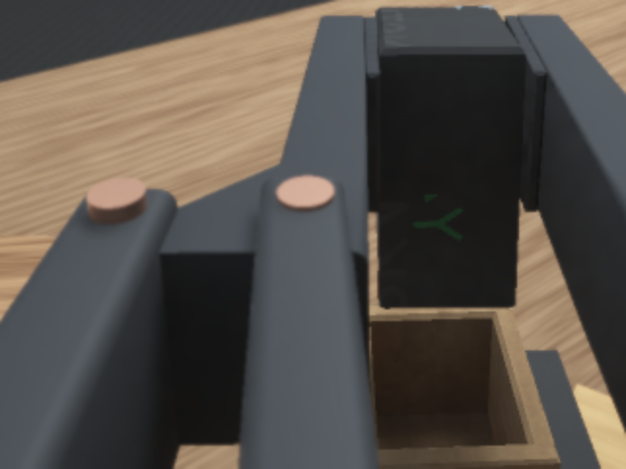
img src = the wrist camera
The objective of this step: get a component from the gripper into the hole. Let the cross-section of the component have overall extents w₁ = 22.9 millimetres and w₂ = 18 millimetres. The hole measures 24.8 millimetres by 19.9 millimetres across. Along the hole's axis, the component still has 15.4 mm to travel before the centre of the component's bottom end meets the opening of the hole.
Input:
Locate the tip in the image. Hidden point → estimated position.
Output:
(439, 265)
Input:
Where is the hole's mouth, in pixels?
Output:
(441, 373)
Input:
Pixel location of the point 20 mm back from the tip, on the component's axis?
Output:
(441, 136)
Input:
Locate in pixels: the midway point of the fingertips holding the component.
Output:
(438, 77)
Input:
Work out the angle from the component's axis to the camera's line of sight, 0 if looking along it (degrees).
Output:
59
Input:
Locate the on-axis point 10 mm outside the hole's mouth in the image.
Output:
(442, 316)
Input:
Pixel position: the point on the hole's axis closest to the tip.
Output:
(443, 284)
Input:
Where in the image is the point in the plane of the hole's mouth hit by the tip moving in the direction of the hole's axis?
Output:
(437, 351)
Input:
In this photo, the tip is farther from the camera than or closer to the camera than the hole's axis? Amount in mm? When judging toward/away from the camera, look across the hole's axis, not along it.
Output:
4 mm farther
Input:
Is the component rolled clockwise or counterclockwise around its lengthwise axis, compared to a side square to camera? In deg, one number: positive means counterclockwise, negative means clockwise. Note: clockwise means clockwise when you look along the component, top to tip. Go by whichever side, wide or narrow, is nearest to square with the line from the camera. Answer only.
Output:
6
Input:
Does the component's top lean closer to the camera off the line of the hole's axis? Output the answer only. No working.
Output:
no
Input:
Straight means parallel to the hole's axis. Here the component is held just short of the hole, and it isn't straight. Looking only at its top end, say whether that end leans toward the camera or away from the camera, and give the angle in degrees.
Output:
Away from the camera, 5°
